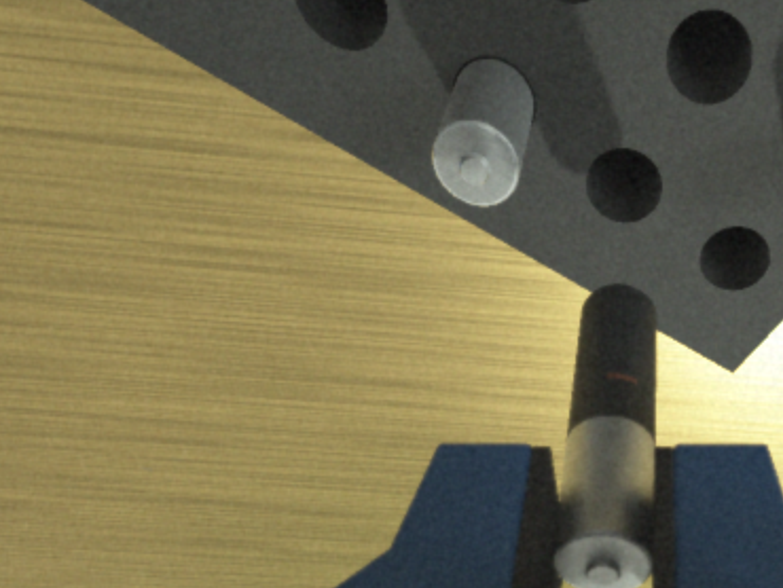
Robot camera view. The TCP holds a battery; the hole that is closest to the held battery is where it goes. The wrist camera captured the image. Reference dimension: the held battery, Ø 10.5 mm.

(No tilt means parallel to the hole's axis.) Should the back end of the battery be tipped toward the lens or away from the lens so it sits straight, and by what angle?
Away from the lens, 2°
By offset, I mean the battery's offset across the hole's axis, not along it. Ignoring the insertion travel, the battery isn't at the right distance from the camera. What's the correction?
Bring it closer to the camera.
